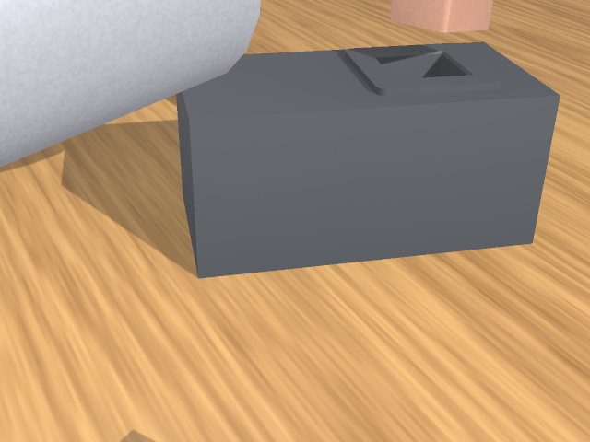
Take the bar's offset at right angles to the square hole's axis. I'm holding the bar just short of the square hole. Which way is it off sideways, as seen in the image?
Right.
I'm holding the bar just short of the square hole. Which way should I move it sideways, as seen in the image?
Left.
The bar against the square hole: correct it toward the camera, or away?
toward the camera
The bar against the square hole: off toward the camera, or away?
away
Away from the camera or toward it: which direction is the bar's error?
Away from the camera.
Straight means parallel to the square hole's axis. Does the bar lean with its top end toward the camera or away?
away
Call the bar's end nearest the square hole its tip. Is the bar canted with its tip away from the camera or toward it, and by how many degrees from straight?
Tip toward the camera, 8°
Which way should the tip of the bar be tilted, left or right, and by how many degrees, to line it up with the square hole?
Right, 3 degrees
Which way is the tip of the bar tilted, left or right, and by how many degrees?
Left, 3 degrees
